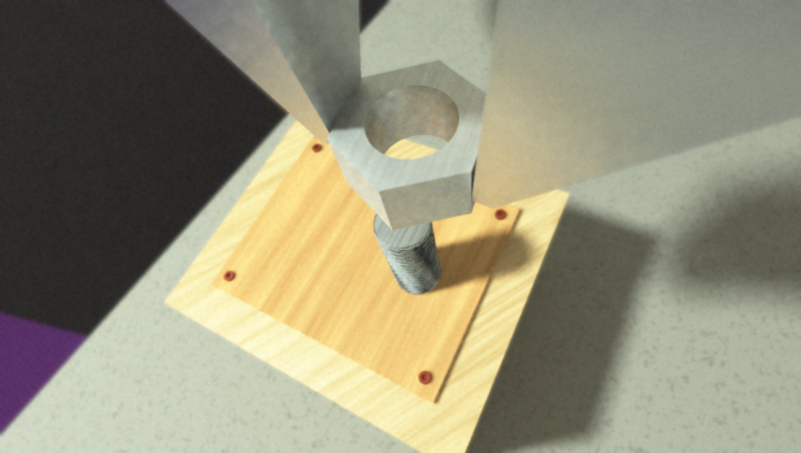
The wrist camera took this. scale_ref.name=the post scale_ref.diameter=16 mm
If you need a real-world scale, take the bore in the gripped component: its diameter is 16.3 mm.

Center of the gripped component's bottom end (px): [419, 167]
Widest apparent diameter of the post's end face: 55 px
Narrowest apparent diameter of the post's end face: 48 px
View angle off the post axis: 28°
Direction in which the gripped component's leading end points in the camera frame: [0.14, 0.46, 0.88]
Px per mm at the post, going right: 3.8
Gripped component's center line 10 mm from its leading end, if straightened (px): [413, 135]
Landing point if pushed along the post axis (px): [431, 229]
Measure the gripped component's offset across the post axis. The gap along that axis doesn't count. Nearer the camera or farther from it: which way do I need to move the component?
Farther from it.
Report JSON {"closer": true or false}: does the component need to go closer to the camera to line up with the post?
{"closer": false}
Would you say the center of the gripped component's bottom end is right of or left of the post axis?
Right
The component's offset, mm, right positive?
6.9 mm
